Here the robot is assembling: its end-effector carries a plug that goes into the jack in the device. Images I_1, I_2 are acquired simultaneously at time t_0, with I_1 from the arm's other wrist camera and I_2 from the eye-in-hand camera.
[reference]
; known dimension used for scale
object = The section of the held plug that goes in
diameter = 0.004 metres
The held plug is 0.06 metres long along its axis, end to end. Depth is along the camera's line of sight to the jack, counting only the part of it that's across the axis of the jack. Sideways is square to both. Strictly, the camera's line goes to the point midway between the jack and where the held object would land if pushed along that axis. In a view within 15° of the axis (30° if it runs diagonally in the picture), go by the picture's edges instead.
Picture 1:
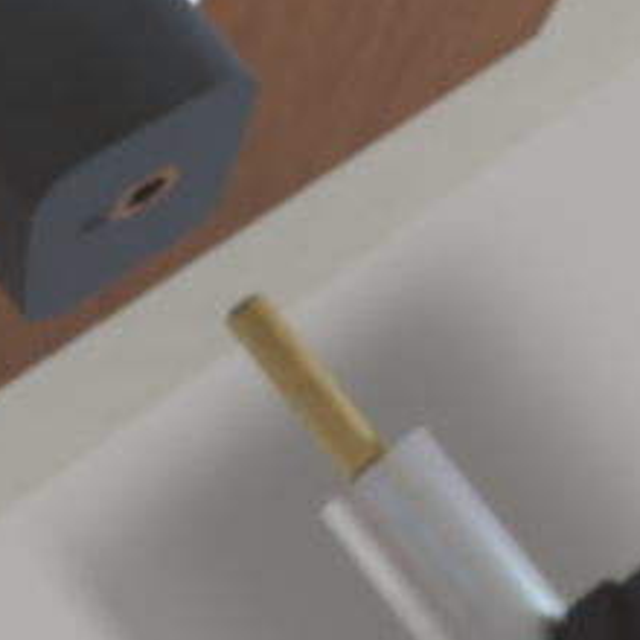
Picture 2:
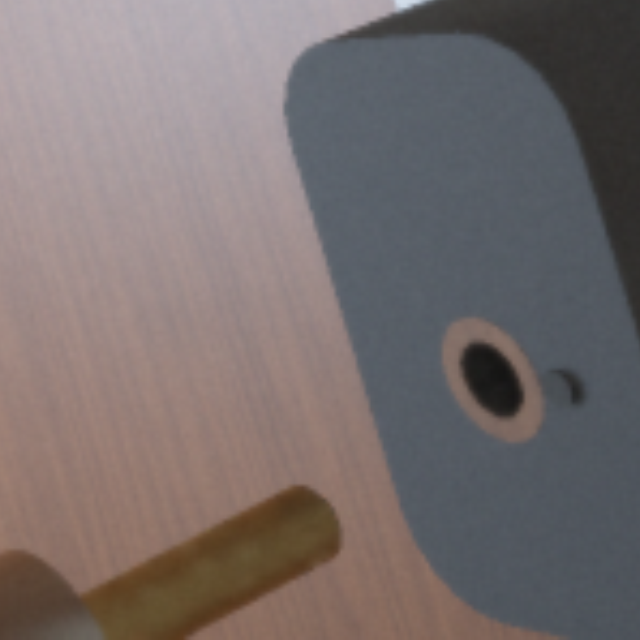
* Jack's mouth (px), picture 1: [144, 192]
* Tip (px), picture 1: [242, 305]
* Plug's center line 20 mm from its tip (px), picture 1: [386, 489]
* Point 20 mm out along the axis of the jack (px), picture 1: [280, 366]
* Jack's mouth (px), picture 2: [492, 379]
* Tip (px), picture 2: [320, 517]
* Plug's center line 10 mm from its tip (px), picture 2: [176, 593]
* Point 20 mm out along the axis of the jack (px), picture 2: [221, 517]
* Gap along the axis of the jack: 14.1 mm
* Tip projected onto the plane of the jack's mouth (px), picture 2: [506, 420]
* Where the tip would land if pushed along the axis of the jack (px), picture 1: [145, 182]

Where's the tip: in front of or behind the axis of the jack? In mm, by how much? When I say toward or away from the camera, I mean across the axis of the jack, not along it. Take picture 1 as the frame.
2.2 mm in front

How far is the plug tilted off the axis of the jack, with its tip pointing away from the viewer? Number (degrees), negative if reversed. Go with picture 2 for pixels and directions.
0
